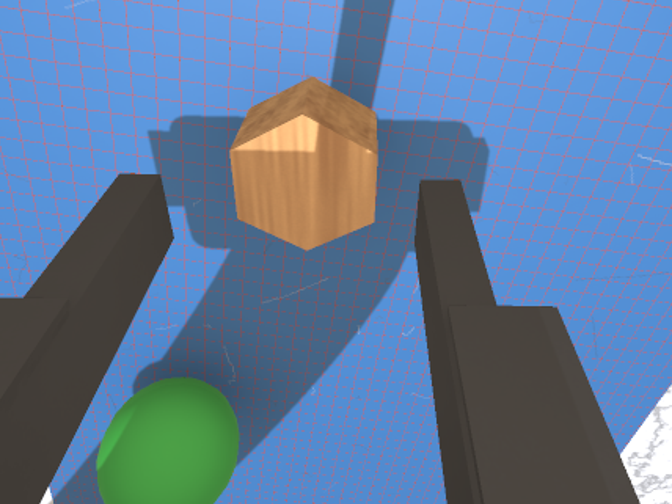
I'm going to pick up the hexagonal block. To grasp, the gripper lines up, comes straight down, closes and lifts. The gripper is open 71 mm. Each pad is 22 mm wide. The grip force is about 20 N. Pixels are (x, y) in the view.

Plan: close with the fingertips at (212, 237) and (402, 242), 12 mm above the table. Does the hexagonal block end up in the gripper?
No.
